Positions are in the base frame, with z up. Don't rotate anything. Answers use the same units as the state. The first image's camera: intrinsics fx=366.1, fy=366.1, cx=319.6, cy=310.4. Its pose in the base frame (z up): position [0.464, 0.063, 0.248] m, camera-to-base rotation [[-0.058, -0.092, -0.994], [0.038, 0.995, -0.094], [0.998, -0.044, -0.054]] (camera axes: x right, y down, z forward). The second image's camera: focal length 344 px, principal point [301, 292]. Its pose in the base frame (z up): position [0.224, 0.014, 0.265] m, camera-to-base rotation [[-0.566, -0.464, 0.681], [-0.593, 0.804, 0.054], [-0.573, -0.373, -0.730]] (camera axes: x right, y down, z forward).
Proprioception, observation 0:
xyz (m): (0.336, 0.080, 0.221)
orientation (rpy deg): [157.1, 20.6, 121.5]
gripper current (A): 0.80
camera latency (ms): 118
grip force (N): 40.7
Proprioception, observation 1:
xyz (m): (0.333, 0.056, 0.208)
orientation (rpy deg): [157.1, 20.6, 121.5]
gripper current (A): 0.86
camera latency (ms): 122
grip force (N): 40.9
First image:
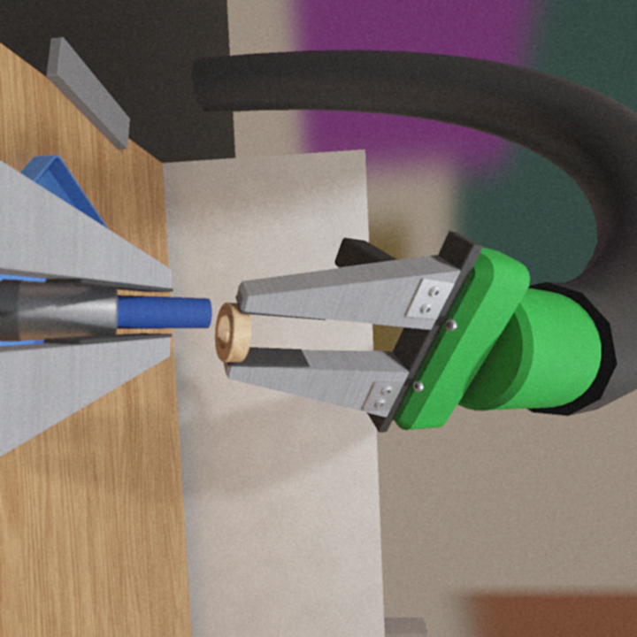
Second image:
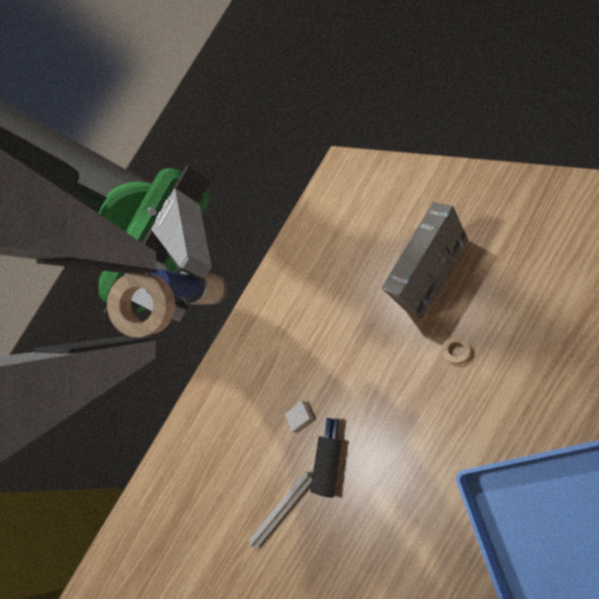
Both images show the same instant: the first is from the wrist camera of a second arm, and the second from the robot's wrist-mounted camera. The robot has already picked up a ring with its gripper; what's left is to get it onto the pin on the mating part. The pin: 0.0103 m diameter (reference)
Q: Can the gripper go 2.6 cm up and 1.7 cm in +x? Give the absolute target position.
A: (0.350, 0.056, 0.234)
